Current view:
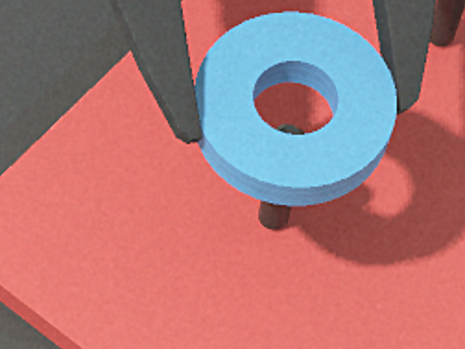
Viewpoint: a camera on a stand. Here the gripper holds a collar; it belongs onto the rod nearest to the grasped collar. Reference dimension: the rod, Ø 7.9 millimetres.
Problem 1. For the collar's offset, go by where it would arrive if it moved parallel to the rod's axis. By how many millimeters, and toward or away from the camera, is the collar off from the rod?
0.9 mm away from the camera.
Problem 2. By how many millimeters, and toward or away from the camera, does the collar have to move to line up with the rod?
0.9 mm toward the camera.
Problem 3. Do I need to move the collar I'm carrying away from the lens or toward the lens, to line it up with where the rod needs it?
I need to move it toward the lens.
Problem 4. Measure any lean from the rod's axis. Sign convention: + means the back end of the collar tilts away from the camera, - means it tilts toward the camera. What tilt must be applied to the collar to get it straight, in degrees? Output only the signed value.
+3
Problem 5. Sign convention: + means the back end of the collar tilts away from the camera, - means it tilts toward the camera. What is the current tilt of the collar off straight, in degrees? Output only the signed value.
-3
